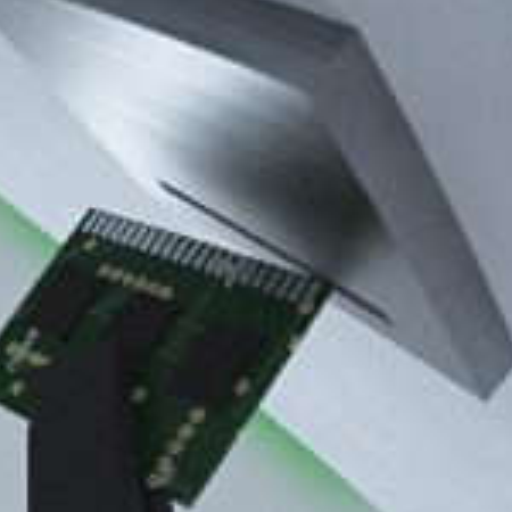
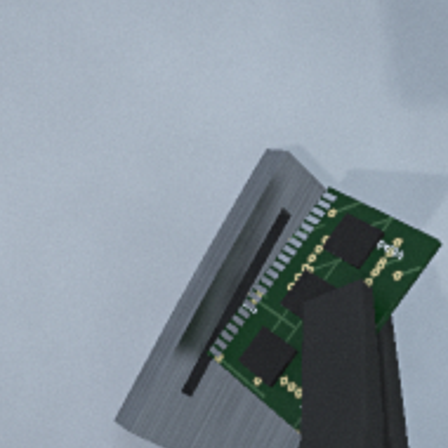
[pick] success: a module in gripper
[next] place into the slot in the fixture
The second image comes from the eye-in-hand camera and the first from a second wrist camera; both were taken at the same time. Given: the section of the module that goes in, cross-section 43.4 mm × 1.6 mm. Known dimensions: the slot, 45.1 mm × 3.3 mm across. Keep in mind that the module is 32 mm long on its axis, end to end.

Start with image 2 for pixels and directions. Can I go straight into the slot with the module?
No. Swing the module's tail end 11.7 degrees up in the image, pivoting on its leading end. Shift the module 8.2 mm down in the image and 2.3 mm towards the camera. Then push it straight in.
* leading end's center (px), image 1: [201, 243]
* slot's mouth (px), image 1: [263, 243]
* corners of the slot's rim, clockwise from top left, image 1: [154, 177], [385, 313], [394, 327], [165, 190]
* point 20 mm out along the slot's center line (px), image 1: [164, 361]
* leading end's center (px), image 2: [269, 270]
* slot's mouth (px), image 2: [237, 300]
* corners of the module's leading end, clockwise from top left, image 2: [327, 187], [331, 191], [211, 354], [206, 351]
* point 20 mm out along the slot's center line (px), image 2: [300, 322]
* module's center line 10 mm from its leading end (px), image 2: [298, 288]
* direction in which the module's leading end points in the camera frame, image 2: [-0.59, -0.47, 0.65]
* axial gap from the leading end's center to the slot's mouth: 4.3 mm
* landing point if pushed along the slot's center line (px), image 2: [256, 266]
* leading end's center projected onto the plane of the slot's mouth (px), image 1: [221, 219]
